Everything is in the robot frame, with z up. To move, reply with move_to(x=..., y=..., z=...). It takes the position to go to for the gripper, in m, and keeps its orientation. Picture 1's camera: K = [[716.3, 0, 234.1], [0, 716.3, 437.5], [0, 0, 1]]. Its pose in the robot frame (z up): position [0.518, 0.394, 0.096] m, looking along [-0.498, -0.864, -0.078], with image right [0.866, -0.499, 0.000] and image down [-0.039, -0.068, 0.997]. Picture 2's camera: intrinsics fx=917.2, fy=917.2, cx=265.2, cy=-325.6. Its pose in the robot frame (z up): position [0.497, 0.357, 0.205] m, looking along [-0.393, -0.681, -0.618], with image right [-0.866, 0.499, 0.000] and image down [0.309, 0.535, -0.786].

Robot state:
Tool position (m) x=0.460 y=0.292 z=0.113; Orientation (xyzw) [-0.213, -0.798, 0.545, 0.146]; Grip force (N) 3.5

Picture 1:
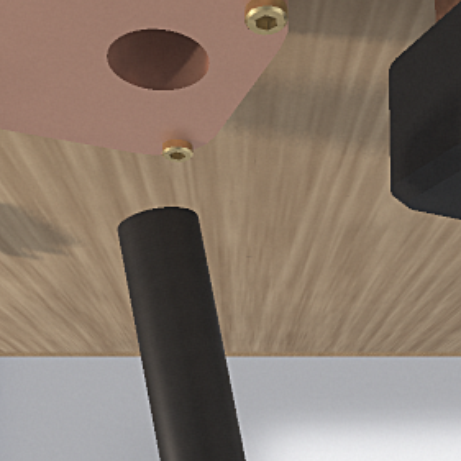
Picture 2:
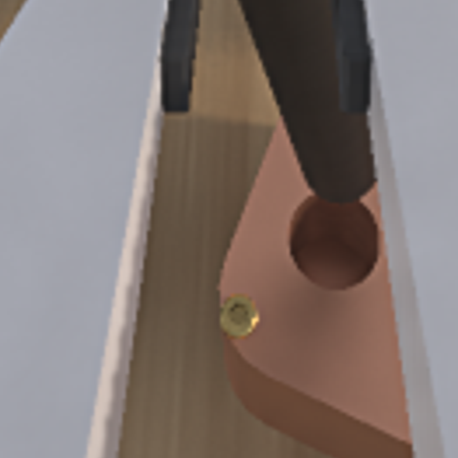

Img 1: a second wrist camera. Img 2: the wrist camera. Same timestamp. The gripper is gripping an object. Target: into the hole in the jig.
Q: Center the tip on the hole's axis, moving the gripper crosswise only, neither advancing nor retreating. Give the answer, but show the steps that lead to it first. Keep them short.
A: Now at x=0.460 y=0.292 z=0.113
Move by x=0.001 y=0.001 z=0.000
x: 0.460 + 0.001 = 0.461
y: 0.292 + 0.001 = 0.293
z: 0.113 + 0.000 = 0.113
Final answer: move_to(x=0.461, y=0.293, z=0.113)
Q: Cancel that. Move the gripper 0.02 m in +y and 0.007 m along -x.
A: move_to(x=0.453, y=0.312, z=0.113)
